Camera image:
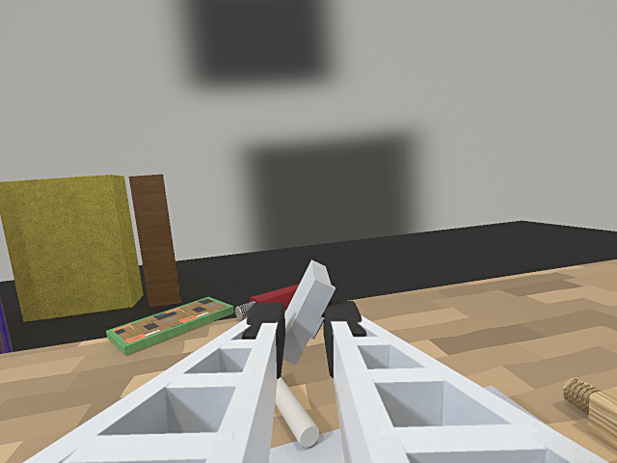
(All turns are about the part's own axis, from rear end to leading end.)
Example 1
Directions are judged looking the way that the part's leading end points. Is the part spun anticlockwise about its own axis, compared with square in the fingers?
no
